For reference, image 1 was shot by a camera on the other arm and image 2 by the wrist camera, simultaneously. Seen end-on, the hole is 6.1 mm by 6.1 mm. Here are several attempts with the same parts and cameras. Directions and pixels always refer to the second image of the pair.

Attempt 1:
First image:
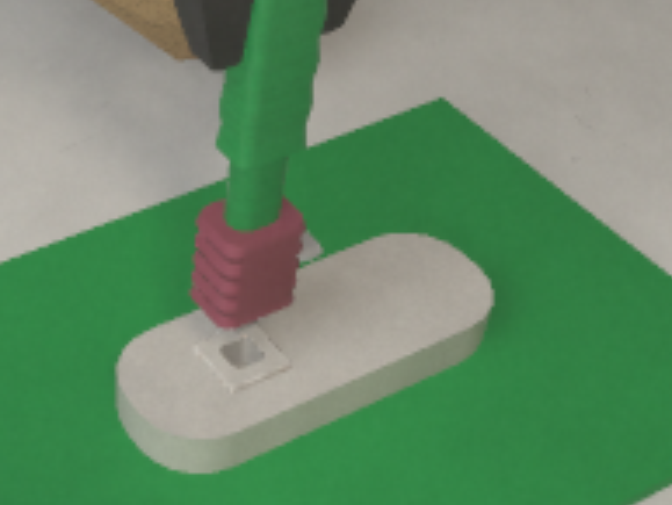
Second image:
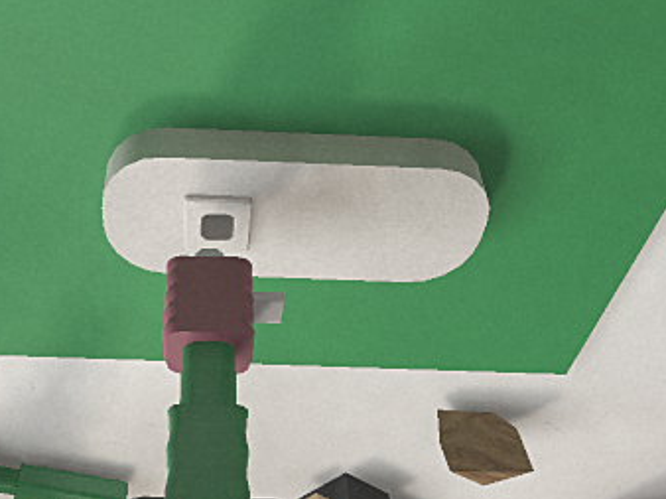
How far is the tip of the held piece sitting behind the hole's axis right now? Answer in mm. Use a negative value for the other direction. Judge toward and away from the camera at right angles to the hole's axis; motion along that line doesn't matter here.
+0.1
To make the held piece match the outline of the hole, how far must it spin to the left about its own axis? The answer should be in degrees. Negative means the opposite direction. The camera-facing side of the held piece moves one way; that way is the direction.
-1
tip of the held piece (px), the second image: x=209, y=255
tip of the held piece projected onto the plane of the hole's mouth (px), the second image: x=210, y=227
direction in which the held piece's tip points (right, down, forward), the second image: [-0.01, -0.81, 0.59]

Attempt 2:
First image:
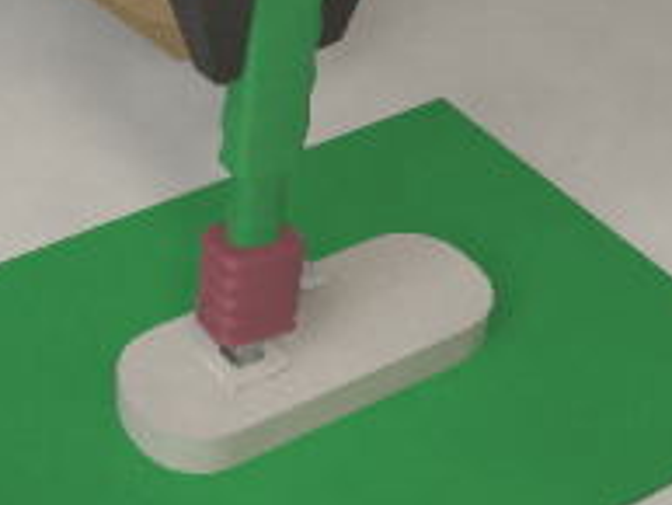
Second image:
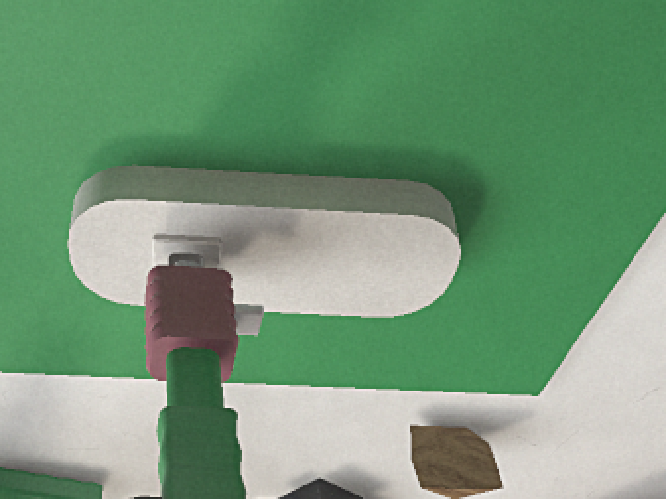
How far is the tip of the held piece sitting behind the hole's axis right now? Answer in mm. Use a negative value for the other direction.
+0.1
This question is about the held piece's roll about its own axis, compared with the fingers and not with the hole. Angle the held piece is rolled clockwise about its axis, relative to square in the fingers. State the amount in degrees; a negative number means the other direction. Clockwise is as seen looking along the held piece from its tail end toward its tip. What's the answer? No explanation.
+8
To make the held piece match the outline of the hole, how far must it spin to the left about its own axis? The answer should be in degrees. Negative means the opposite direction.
+6
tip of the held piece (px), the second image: x=186, y=268
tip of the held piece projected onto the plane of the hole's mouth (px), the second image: x=186, y=266
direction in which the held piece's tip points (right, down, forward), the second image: [-0.08, -0.77, 0.63]
